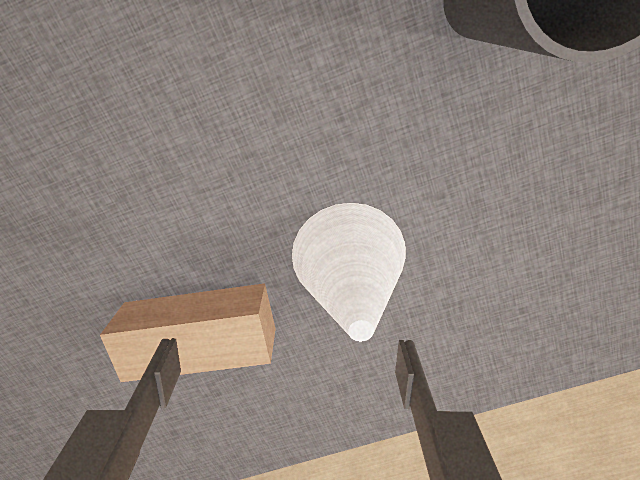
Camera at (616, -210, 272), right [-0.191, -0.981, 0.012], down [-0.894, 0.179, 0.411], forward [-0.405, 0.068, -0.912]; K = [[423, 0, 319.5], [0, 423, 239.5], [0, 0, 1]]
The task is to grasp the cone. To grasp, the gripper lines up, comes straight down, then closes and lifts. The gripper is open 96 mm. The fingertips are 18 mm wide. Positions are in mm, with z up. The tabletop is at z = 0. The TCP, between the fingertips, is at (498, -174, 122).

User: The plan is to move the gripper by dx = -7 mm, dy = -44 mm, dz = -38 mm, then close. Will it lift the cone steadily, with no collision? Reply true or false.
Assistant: false

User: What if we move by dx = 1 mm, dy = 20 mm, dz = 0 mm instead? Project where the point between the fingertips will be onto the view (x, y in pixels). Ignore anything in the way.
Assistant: (242, 360)

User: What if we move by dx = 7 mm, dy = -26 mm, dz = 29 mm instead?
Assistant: (350, 381)

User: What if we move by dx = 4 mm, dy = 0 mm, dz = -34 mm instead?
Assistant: (290, 304)

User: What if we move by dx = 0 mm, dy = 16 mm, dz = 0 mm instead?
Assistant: (253, 361)

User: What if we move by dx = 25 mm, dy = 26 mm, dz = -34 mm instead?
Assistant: (229, 279)

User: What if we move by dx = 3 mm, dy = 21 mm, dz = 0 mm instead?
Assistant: (241, 357)

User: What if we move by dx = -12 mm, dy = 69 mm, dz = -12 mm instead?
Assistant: (158, 381)

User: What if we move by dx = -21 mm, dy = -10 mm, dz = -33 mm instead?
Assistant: (318, 341)
